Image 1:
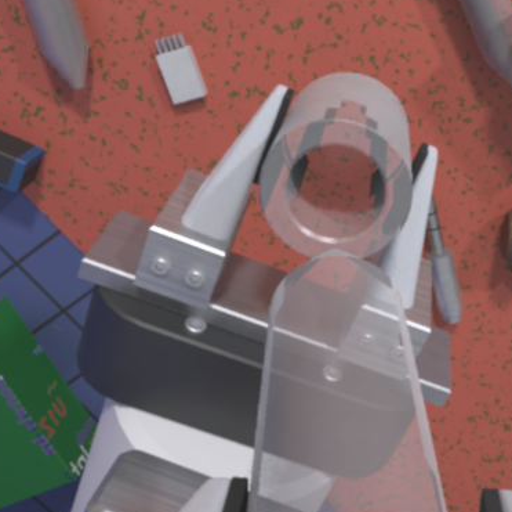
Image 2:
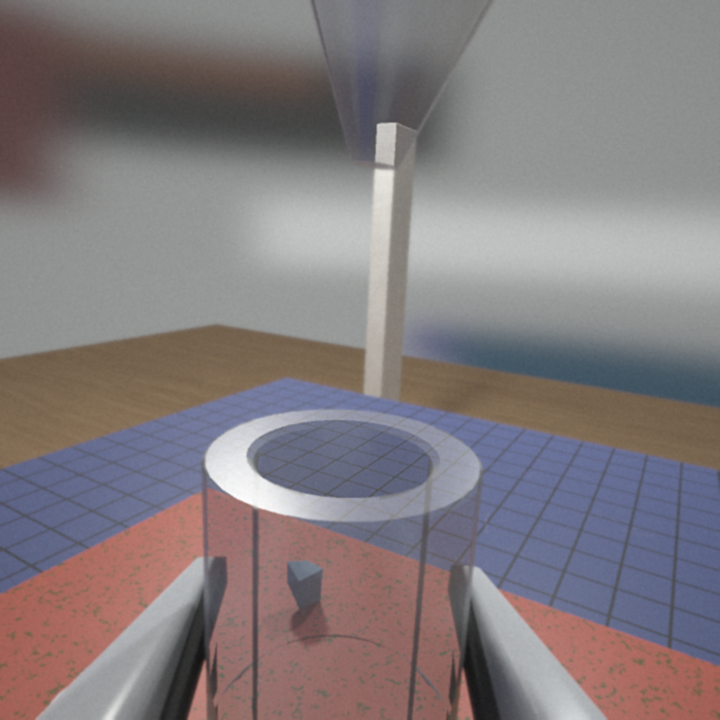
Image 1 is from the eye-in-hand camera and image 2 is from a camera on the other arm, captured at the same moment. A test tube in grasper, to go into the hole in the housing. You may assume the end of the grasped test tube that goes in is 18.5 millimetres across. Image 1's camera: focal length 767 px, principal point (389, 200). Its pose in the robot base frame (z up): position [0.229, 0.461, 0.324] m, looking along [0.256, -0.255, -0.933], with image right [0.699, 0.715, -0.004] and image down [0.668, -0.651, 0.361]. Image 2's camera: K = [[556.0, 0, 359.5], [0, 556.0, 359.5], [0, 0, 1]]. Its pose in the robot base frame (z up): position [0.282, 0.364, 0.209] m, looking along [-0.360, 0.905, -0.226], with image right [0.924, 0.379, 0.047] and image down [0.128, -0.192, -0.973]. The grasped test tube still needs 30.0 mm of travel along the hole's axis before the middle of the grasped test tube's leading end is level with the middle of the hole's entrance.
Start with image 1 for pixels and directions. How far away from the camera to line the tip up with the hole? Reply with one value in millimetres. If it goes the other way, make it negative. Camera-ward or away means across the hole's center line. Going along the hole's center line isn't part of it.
0
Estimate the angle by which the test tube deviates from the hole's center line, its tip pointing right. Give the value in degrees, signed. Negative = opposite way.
-5
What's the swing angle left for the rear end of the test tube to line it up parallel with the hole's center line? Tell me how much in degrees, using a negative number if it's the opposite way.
5
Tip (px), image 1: (334, 262)
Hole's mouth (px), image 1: (335, 194)
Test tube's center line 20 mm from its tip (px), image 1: (337, 328)
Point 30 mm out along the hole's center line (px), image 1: (321, 262)
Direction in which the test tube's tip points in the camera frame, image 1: [-0.09, -0.37, 0.93]
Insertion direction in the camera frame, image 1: [0.01, -0.37, 0.93]
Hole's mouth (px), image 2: (343, 452)
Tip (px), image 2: (374, 165)
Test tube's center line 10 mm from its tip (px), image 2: (389, 55)
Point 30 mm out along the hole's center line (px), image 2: (356, 163)
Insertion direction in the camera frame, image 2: [-0.05, 0.97, 0.23]
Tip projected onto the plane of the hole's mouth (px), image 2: (360, 450)
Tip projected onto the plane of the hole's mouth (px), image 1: (345, 193)
